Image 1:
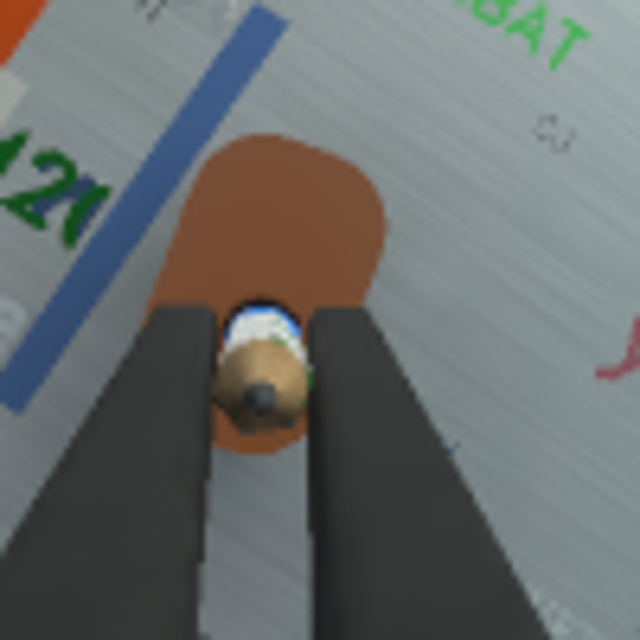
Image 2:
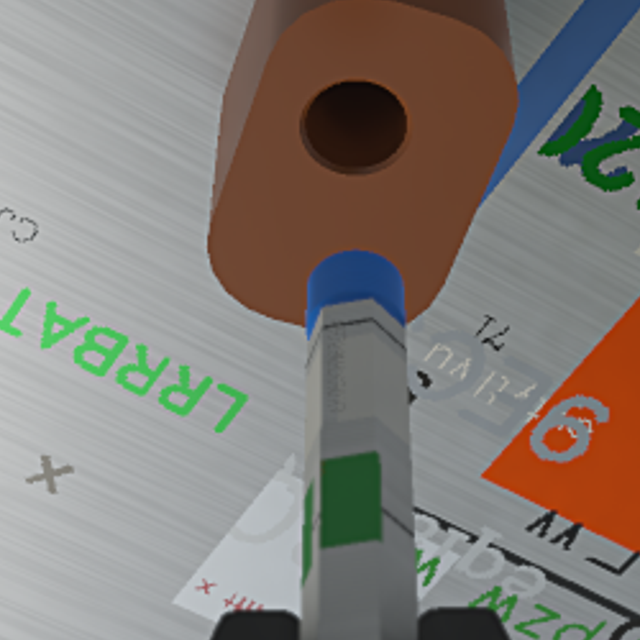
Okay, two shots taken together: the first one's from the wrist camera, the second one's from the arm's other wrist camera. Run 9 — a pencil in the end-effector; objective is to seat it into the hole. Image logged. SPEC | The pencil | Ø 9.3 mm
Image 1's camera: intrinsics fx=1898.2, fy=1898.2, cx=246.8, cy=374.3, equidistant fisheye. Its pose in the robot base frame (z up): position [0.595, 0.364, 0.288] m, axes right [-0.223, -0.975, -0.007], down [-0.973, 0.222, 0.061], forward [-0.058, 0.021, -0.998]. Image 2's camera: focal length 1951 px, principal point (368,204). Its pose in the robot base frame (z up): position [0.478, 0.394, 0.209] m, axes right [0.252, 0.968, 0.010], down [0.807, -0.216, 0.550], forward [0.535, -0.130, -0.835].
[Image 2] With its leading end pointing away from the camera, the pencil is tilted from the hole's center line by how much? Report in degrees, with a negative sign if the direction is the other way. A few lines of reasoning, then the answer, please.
Leading end at (355,284)
30 mm back along its center line: (357,492)
If it were straight, that would be at (357,493)
The difference has a component of 1.7 px closer to the camera
At about 9.03 px/mm, that's 1.7 / 9.03 = 0.2 mm
Its tail end leans asin(0.2 / 30) = 0° that way
=> 0

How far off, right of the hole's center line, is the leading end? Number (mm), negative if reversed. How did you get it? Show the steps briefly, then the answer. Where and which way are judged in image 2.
Leading end at (355,284), hole at (356,127)
Gap along the axis ≈ 28.0 mm
Pushed straight in, it lands at (354,133)
Its miss has a component of 2.0 px left
Scale that way ≈ 9.24 px/mm
Offset = 2.0 / 9.24 = 0.2 mm
=> -0.2

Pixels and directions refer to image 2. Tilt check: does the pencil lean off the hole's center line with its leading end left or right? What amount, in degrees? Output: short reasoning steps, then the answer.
Leading end at (355,284)
30 mm back along its center line: (357,492)
If it were straight, that would be at (357,493)
The difference has a component of 0.6 px right
At about 11.98 px/mm, that's 0.6 / 11.98 = 0.1 mm
Its tail end leans asin(0.1 / 30) = 0° that way
=> 0°

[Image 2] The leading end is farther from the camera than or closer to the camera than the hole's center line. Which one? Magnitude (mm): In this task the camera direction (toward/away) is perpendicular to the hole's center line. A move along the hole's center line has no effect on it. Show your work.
Leading end at (355,284), hole at (356,127)
Gap along the axis ≈ 28.0 mm
Pushed straight in, it lands at (354,133)
Its miss has a component of 5.6 px farther from the camera
Scale that way ≈ 7.91 px/mm
Offset = 5.6 / 7.91 = 0.7 mm
=> 0.7 mm farther
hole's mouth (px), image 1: (260,340)
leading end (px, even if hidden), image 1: (262,344)
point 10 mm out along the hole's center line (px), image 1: (260,343)
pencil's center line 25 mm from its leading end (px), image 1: (261,356)
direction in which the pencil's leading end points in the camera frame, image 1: [0.01, -0.07, 1.00]
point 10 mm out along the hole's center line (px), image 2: (356,177)
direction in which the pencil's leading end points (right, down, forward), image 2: [-0.01, -0.55, 0.84]
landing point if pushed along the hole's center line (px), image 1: (261,335)
